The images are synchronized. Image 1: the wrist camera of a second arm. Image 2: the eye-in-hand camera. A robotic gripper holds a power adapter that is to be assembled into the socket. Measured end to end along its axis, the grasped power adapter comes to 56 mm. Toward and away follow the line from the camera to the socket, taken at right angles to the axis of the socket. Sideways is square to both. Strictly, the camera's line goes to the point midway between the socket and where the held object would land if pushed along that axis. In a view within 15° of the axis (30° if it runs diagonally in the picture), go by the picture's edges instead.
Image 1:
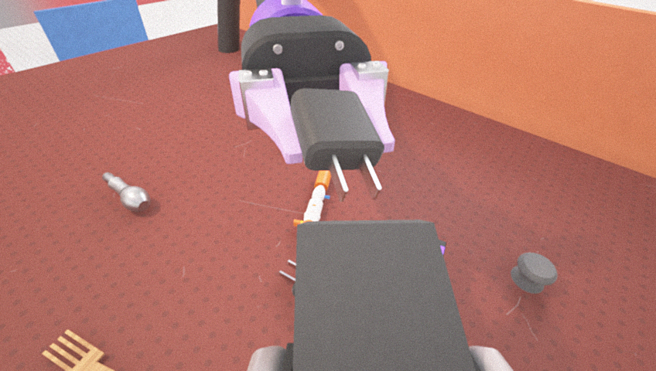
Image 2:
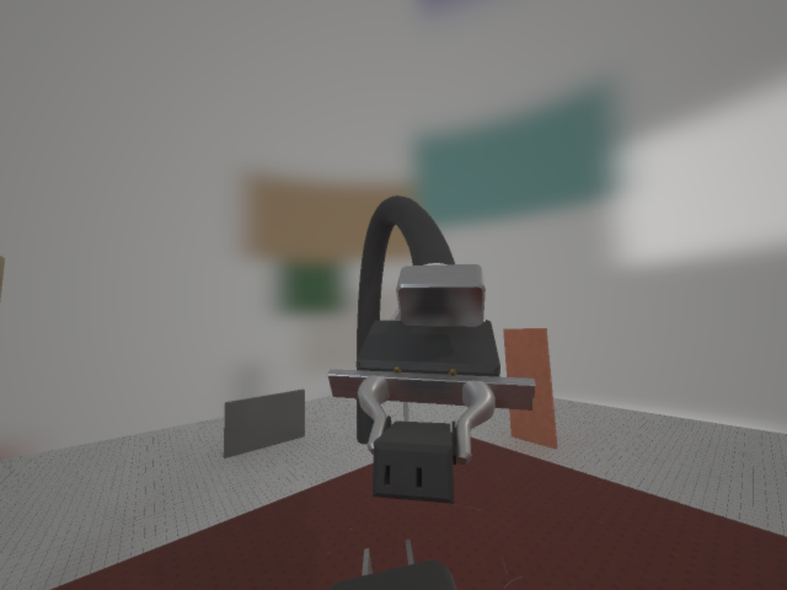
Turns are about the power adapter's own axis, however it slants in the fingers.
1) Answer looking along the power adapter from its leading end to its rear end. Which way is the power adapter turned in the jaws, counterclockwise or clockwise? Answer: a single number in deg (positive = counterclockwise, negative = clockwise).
-10
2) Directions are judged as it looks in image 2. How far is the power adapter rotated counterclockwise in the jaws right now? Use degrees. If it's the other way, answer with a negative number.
+10
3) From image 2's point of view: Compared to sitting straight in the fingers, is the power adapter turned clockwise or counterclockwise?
counterclockwise
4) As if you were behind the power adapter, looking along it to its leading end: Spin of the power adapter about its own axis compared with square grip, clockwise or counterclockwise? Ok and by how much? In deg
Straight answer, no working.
counterclockwise, 10 deg
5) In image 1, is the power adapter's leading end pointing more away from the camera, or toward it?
toward
